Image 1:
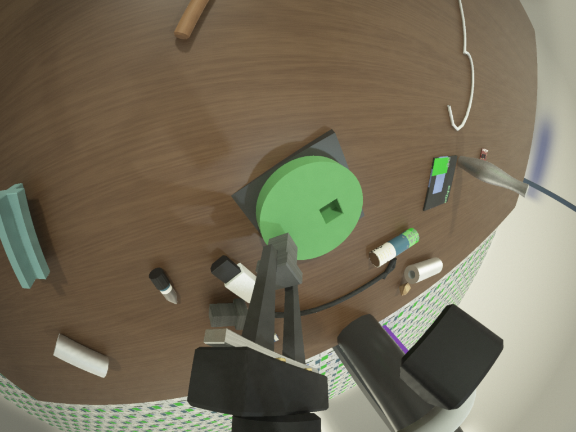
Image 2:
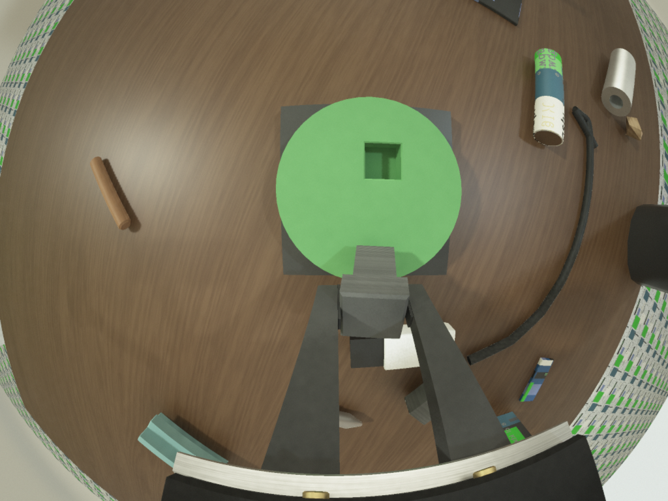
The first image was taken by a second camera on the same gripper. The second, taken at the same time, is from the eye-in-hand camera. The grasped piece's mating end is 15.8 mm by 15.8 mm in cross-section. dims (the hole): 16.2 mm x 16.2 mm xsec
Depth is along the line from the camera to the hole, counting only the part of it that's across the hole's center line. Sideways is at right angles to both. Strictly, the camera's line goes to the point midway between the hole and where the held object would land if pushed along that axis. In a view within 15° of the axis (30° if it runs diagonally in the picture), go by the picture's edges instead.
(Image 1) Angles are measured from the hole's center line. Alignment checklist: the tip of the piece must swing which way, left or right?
left
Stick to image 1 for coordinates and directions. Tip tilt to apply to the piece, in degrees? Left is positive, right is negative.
+21°
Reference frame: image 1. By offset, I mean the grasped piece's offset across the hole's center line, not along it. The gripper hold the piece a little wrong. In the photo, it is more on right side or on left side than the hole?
Left side
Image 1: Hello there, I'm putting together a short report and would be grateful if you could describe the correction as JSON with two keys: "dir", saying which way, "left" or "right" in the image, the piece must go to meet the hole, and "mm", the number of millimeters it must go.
{"dir": "right", "mm": 43}
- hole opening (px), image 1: (331, 211)
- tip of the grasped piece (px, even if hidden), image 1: (283, 242)
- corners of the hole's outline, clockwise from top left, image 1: (319, 210), (337, 198), (343, 213), (326, 224)
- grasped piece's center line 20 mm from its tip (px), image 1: (281, 262)
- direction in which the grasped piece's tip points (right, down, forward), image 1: [0.07, -0.58, 0.81]
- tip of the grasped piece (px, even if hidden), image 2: (374, 260)
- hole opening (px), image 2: (383, 160)
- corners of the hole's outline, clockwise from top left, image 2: (364, 142), (401, 144), (401, 179), (364, 178)
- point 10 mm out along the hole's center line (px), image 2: (387, 158)
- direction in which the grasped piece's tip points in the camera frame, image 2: [0.14, -0.55, 0.82]
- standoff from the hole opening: 5 mm
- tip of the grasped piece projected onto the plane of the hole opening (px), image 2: (373, 257)
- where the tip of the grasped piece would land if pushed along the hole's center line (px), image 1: (281, 238)
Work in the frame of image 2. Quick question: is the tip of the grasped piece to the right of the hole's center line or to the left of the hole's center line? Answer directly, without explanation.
left
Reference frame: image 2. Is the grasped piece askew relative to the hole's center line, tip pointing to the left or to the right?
right
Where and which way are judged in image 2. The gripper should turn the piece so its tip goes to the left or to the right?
So the tip goes to the left.
